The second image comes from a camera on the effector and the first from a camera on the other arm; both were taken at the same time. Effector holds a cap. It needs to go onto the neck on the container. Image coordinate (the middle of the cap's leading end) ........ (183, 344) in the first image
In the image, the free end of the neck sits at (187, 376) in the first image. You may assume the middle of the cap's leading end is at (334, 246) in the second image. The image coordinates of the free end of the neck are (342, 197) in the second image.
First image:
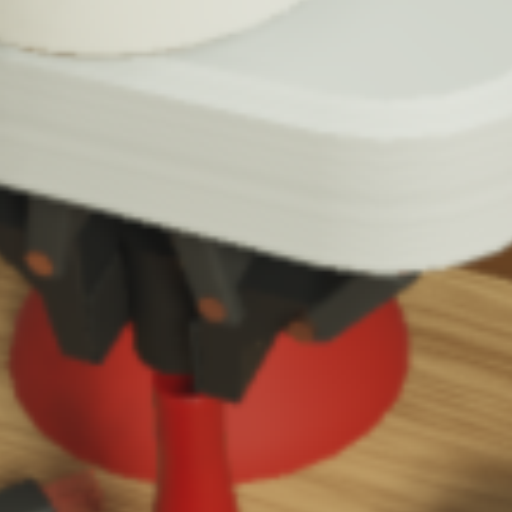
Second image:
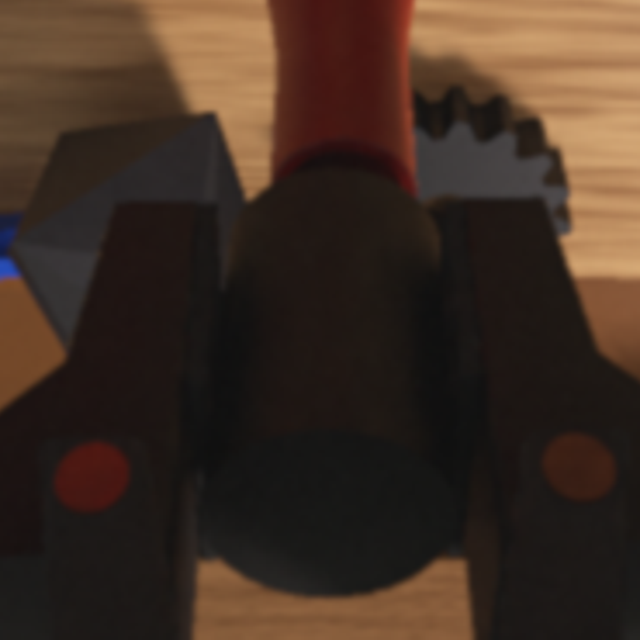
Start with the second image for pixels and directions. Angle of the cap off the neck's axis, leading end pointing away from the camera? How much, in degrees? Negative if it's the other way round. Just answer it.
0
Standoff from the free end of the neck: 7 mm
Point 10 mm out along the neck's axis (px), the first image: (184, 333)
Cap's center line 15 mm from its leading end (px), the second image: (331, 392)
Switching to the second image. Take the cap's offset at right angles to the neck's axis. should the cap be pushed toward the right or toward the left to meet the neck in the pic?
toward the right
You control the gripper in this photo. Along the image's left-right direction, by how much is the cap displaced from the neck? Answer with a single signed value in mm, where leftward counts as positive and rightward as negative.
+1 mm
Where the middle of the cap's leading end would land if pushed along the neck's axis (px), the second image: (334, 191)
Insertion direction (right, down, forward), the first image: [0.02, 0.68, 0.74]
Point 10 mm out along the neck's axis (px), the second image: (343, 281)
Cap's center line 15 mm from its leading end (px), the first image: (177, 275)
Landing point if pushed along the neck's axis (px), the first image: (185, 373)
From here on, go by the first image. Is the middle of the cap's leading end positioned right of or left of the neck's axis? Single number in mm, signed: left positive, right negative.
0
